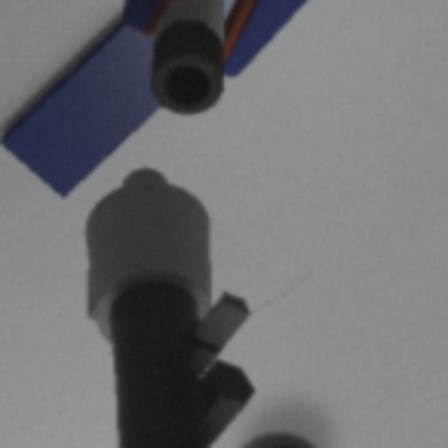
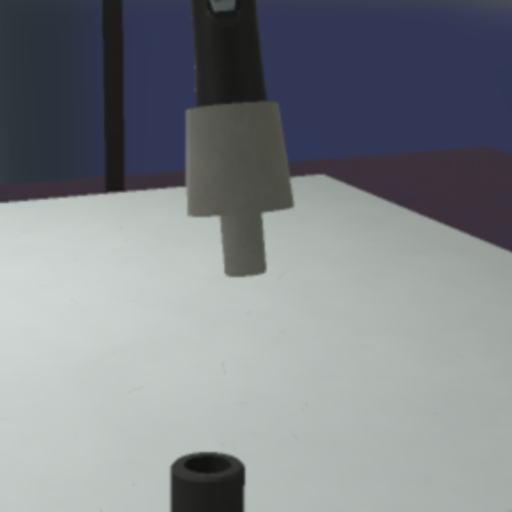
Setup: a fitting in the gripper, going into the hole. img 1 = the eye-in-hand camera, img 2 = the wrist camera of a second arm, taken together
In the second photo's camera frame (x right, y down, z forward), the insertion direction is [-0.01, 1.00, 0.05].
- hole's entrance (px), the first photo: (187, 85)
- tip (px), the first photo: (144, 185)
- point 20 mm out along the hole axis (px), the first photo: (184, 169)
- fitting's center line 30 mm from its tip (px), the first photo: (157, 362)
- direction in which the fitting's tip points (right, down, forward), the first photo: [-0.10, -0.55, 0.83]
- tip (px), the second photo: (245, 273)
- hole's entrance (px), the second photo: (207, 464)
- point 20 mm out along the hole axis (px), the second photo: (208, 321)
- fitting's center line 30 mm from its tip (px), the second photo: (227, 52)
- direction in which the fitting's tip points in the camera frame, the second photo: [0.08, 0.99, 0.08]
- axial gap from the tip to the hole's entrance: 26.5 mm
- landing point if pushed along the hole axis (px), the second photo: (244, 463)
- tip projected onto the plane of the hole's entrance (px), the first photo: (153, 72)
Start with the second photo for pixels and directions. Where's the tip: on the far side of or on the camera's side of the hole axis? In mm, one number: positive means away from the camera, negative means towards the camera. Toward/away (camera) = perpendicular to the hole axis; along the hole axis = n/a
0.6
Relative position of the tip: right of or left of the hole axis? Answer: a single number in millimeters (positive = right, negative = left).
5.1
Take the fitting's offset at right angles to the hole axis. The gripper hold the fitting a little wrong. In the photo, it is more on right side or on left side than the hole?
Right side
